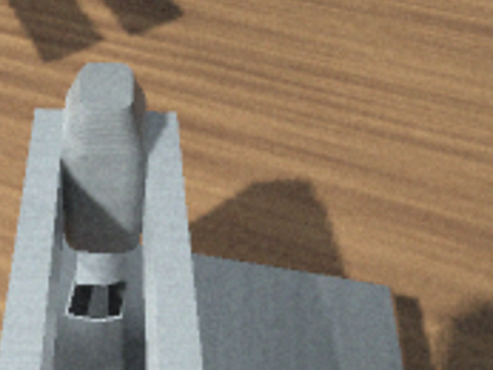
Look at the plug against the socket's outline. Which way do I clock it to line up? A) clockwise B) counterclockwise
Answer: A
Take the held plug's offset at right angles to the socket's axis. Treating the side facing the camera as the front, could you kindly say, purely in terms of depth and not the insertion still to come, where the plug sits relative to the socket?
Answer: Behind it
